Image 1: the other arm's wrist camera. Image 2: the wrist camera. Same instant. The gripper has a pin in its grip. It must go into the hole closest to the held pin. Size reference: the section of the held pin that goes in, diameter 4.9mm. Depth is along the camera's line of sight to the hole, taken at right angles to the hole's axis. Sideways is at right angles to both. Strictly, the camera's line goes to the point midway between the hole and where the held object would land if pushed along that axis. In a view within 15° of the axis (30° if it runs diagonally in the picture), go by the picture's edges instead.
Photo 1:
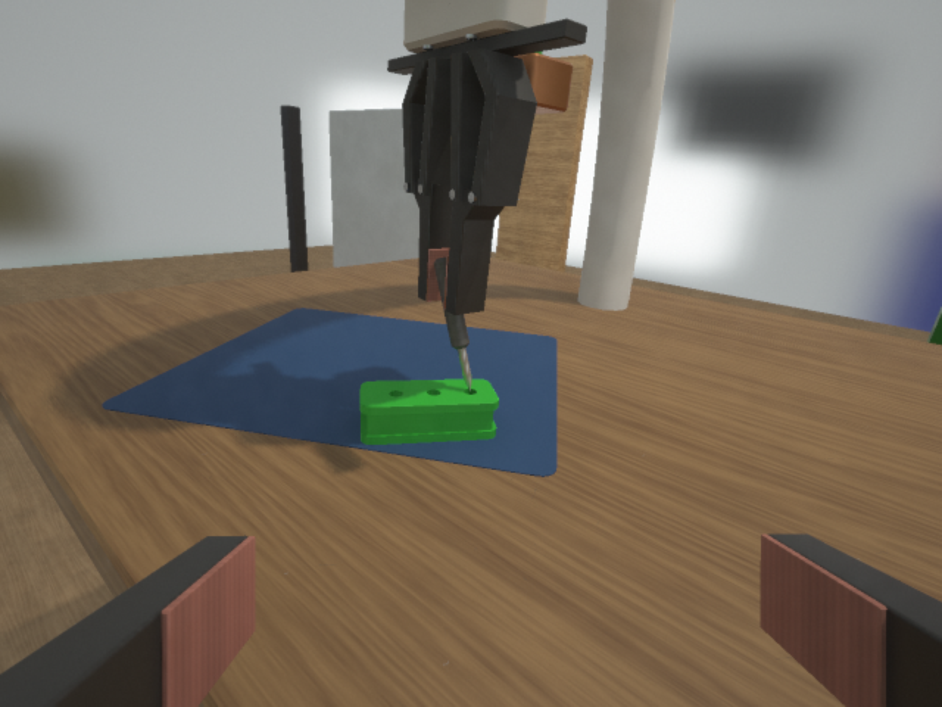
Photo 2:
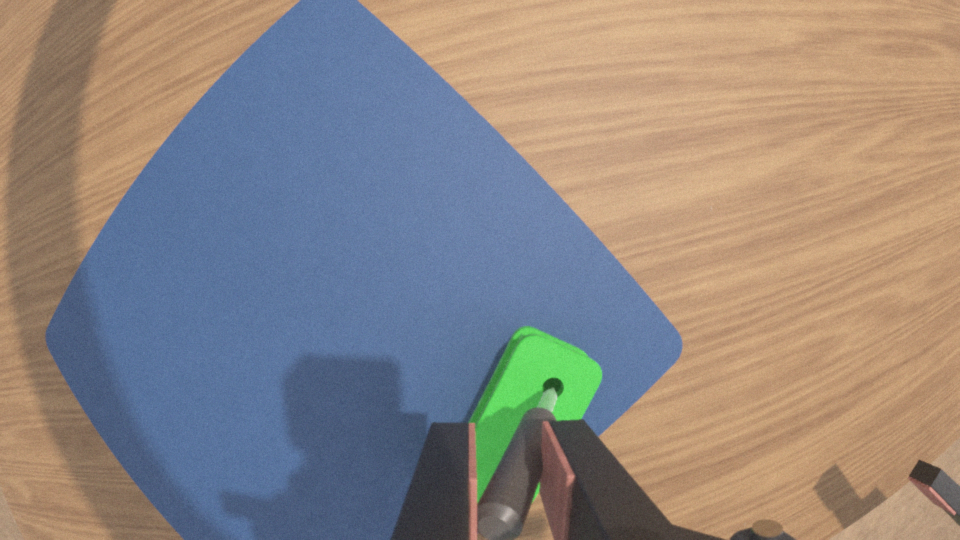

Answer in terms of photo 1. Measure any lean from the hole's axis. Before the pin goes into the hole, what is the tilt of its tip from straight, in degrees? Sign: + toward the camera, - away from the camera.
+10°
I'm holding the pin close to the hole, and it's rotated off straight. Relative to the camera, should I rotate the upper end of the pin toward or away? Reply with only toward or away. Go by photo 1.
toward
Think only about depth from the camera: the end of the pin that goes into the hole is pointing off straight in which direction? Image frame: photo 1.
Toward the camera
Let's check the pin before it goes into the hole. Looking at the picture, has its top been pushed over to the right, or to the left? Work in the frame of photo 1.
Left
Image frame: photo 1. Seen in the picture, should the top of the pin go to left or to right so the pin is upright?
right
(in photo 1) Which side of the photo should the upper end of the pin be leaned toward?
The right.
